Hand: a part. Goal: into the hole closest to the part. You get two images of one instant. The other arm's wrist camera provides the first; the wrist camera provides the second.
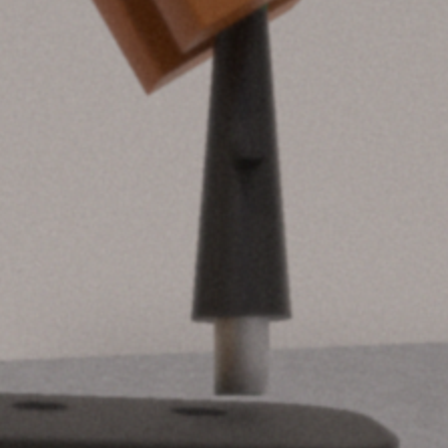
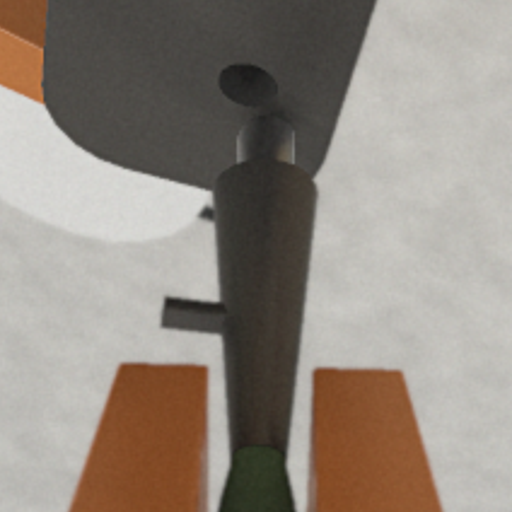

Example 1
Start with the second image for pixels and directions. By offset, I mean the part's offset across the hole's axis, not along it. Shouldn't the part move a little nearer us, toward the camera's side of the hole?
Yes
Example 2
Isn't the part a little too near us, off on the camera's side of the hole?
No
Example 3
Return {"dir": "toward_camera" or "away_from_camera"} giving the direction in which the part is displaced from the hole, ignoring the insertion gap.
{"dir": "away_from_camera"}
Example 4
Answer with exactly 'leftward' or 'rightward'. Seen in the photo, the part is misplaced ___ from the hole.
rightward
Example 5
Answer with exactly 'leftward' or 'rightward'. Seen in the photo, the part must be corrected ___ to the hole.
leftward
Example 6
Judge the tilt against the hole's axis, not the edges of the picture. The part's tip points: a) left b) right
a
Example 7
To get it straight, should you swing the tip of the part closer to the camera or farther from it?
closer
